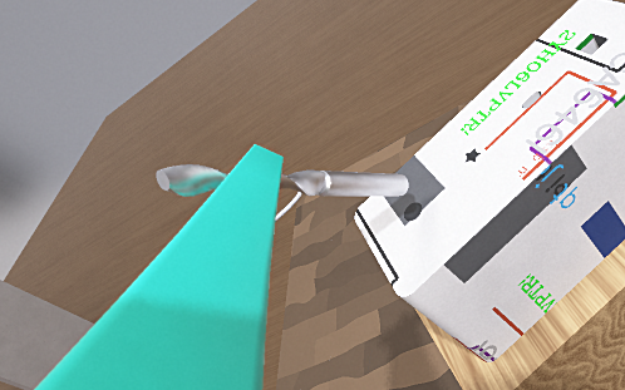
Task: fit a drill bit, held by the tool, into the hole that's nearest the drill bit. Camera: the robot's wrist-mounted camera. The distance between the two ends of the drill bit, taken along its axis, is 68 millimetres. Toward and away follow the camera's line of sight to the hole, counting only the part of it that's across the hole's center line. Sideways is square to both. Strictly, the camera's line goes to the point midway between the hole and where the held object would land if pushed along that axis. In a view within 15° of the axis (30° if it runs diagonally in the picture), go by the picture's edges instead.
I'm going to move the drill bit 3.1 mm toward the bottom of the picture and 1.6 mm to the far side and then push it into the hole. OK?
No. Swing the drill bit's tail end 25.1° toward the top of the picture and 20.7° to the far side, pivoting on its leading end. Then make that move, and push it straight in.
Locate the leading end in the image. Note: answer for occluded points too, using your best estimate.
(401, 185)
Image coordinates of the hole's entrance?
(412, 211)
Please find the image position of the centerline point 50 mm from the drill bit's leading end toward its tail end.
(249, 181)
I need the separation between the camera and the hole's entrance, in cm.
14.7 cm
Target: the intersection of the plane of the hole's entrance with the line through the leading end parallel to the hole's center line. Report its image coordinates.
(423, 206)
